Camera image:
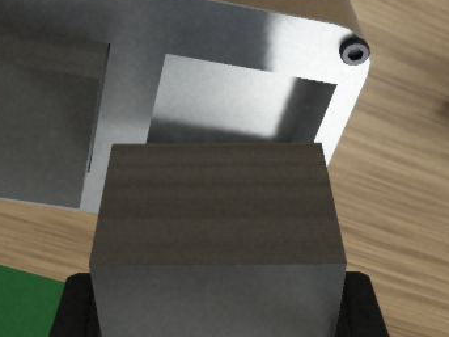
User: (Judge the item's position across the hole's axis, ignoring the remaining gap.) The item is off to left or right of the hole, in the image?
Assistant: Left

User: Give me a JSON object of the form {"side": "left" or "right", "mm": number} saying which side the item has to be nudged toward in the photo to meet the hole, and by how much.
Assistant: {"side": "right", "mm": 3.8}

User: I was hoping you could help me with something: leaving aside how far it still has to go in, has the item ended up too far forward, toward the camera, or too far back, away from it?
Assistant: forward

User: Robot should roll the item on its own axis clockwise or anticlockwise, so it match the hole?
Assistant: clockwise

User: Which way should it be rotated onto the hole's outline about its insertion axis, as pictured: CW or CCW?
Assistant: CW
